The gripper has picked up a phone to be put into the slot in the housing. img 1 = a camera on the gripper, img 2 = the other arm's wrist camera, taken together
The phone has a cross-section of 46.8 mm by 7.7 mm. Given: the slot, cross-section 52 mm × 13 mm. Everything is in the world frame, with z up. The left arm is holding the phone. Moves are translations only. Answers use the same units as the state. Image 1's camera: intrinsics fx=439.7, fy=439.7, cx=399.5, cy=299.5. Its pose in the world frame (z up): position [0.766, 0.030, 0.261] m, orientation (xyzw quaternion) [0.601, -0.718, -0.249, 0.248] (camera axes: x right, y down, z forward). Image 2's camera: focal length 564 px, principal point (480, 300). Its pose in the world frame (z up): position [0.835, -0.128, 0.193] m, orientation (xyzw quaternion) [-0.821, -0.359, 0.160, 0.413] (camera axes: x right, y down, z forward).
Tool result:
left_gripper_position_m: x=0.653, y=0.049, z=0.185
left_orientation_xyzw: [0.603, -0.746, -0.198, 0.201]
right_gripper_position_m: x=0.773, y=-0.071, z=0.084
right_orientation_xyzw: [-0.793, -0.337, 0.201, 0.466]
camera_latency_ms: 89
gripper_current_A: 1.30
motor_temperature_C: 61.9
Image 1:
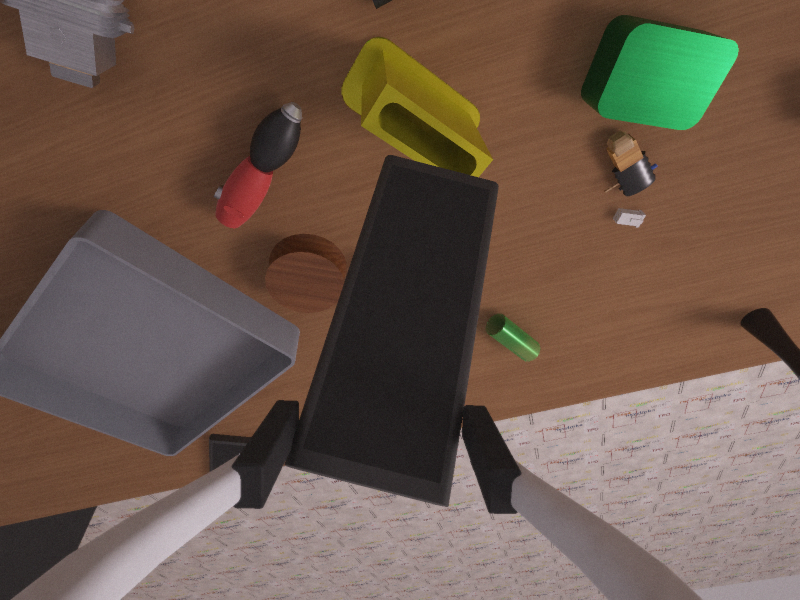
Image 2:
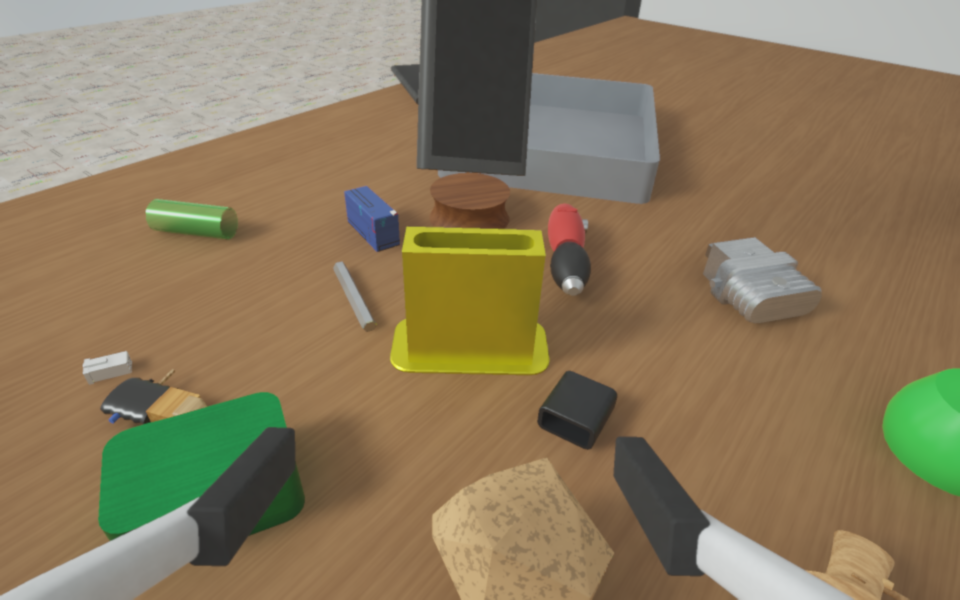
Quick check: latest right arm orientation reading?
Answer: [-0.793, -0.337, 0.201, 0.466]
